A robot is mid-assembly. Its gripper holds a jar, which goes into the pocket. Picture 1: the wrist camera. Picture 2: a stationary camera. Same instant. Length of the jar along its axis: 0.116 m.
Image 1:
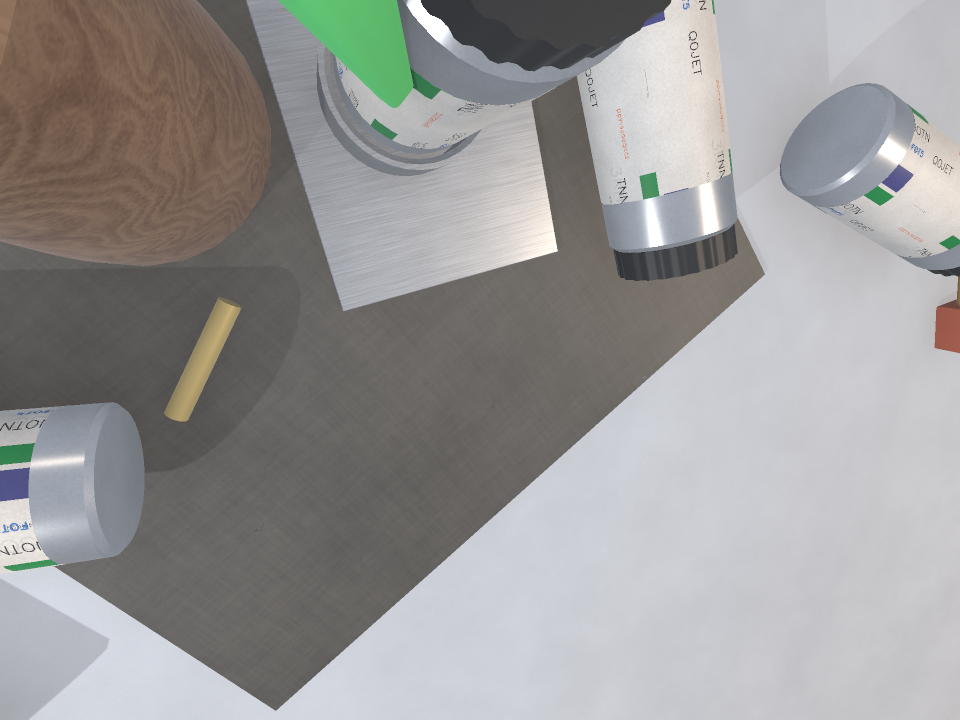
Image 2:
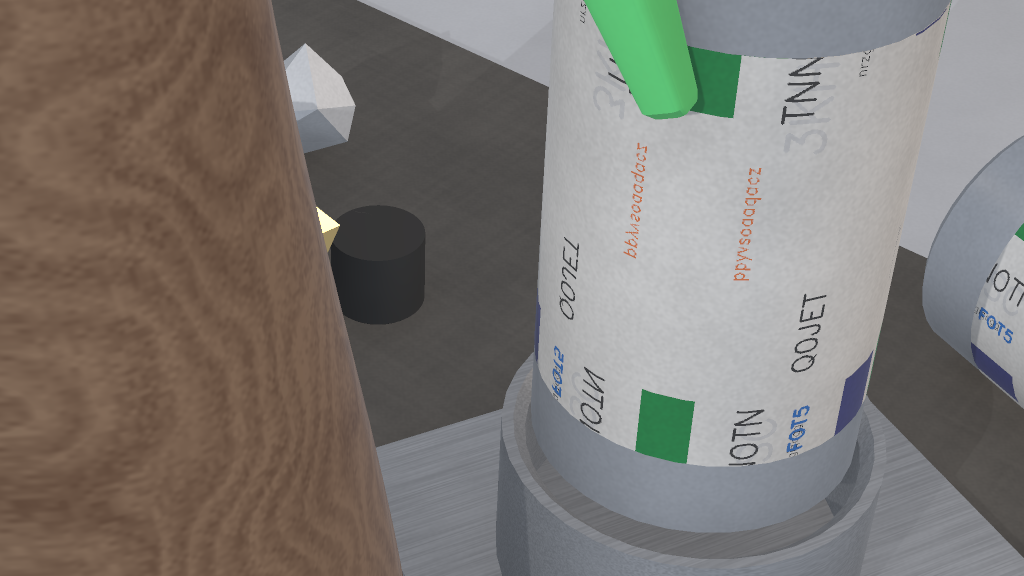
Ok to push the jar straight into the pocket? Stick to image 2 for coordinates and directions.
Yes. It's lined up and straight, so slide it straight in.
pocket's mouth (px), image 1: (413, 73)
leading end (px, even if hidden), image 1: (413, 72)
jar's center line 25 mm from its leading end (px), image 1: (428, 50)
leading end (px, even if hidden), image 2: (691, 424)
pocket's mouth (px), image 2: (693, 426)
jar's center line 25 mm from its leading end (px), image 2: (707, 303)
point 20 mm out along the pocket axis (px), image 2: (706, 330)
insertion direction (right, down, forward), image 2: [-0.04, 0.79, 0.61]
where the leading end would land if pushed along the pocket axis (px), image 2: (691, 425)
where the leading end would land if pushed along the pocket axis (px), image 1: (413, 72)
